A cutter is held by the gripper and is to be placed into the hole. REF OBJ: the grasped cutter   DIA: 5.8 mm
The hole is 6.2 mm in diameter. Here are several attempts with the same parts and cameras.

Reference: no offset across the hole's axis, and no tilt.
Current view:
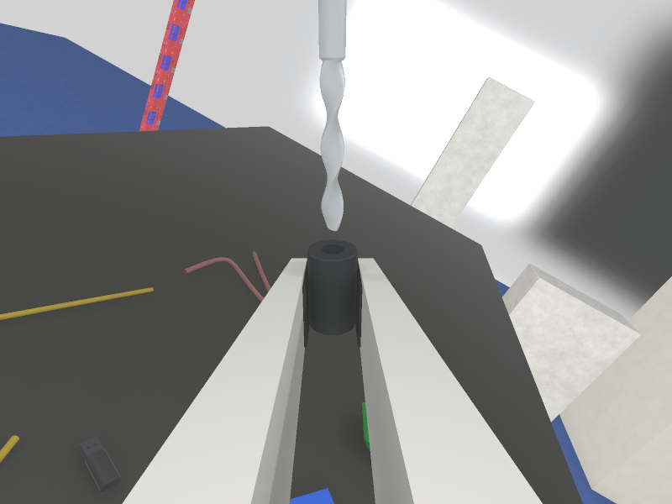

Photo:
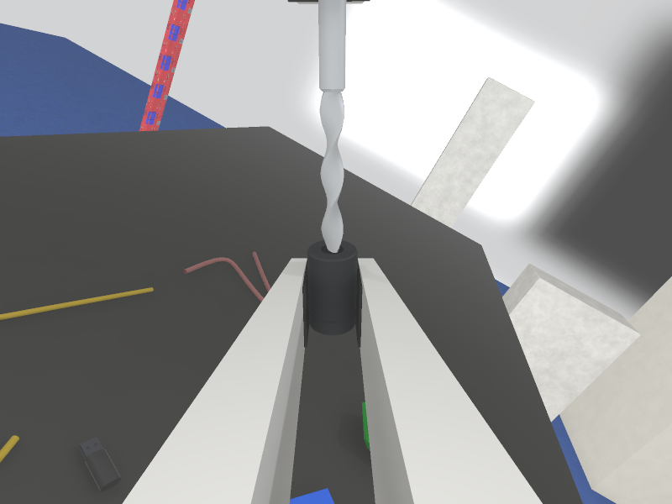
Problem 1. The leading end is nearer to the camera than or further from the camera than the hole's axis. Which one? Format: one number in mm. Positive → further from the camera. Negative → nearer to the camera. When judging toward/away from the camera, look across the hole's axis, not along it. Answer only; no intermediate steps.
0.0

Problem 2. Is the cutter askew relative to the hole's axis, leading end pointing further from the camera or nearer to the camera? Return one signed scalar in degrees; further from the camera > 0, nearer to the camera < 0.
0

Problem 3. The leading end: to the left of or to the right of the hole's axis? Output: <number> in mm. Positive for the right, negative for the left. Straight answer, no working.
0.0
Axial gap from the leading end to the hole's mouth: 0.2 mm

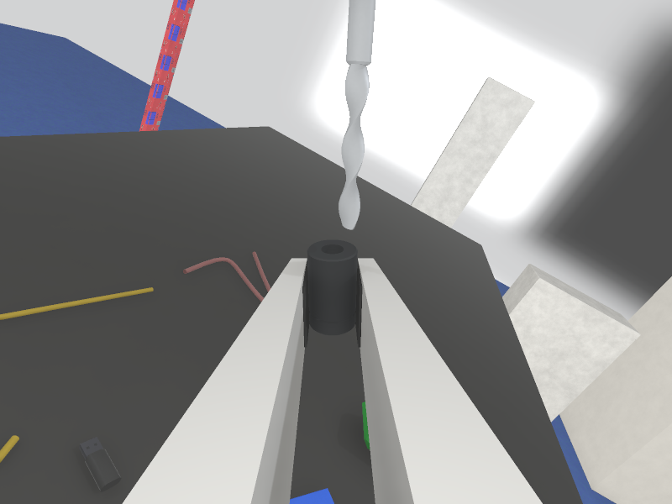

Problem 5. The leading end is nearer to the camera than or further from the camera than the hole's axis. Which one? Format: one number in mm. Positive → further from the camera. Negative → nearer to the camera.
+2.5

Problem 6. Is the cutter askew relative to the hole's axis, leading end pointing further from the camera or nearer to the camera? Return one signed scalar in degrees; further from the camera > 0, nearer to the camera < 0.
-2

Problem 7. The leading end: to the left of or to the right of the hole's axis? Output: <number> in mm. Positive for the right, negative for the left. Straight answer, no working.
+4.2
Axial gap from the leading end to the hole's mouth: 5.7 mm

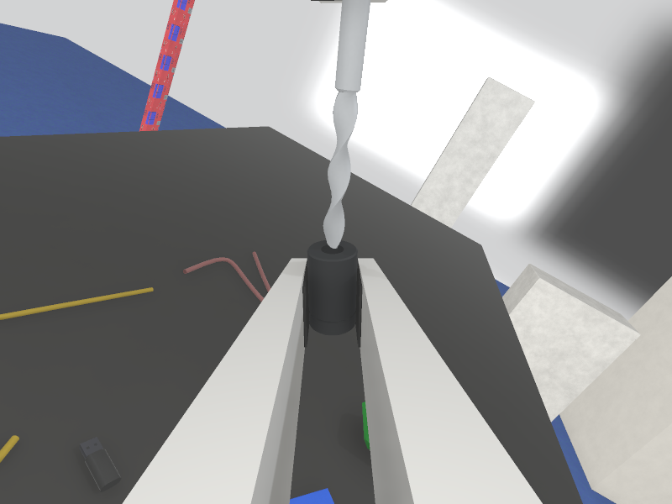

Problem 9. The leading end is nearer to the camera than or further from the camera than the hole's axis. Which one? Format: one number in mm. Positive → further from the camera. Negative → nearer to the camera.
+2.6

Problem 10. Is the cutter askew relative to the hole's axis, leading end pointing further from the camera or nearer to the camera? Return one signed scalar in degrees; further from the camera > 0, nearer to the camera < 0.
+4

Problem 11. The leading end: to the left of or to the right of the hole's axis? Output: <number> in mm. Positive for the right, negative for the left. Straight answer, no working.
-0.1
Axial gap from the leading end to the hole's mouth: 0.4 mm

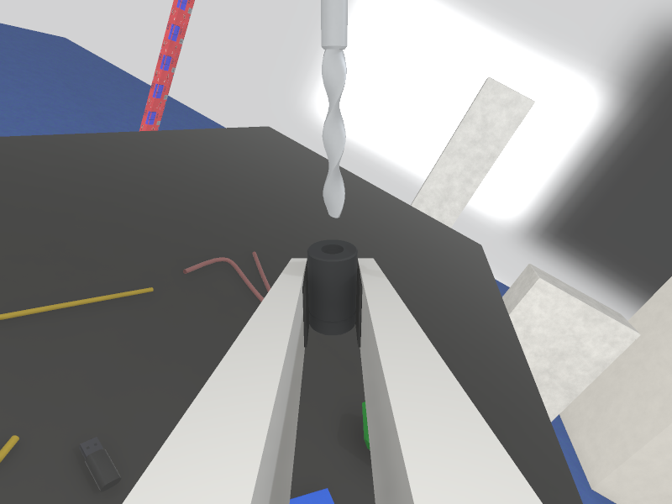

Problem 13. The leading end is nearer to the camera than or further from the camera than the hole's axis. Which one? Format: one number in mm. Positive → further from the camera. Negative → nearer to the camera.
+3.4

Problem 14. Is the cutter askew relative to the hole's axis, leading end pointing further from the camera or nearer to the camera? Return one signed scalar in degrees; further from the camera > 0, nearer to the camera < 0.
0

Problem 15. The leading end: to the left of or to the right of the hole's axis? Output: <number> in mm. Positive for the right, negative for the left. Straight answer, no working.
+0.4
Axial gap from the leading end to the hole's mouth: 8.7 mm

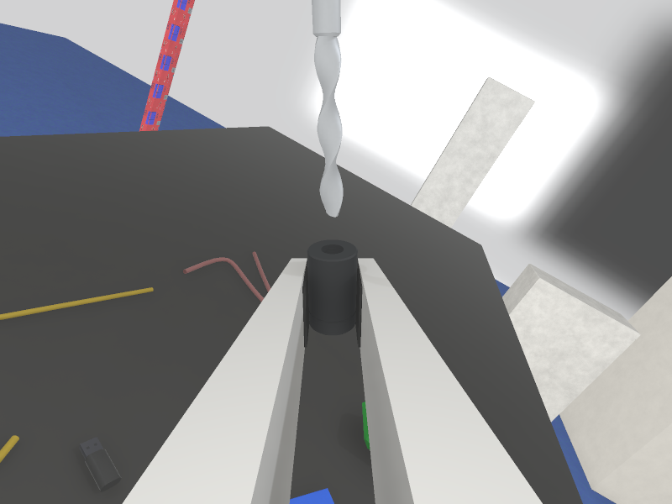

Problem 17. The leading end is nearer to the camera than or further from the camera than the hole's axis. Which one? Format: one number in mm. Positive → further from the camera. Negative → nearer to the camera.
-1.7

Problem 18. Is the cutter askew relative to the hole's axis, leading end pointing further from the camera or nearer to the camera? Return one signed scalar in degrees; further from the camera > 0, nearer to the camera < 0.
+1

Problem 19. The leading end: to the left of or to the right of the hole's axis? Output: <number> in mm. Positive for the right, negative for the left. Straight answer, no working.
-0.1
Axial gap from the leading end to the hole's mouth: 10.9 mm

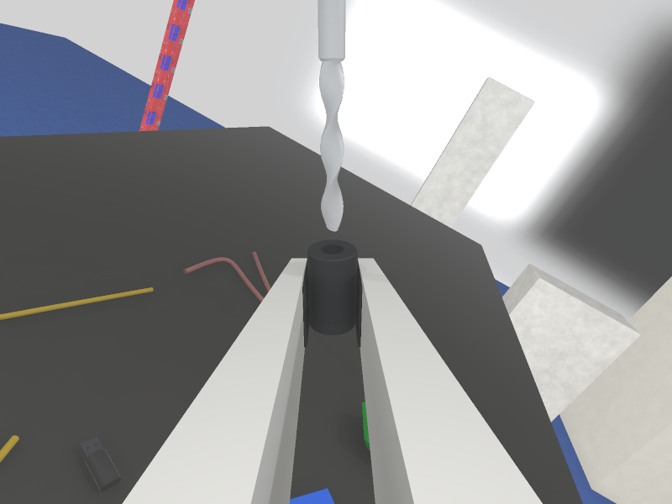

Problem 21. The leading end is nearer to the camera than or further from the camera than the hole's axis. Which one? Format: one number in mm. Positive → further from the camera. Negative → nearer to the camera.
0.0

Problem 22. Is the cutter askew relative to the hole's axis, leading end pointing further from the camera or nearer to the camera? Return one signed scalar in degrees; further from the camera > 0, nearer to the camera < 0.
0

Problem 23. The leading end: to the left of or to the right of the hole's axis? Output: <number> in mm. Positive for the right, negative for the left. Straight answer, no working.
-0.1
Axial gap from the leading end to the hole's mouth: 6.2 mm
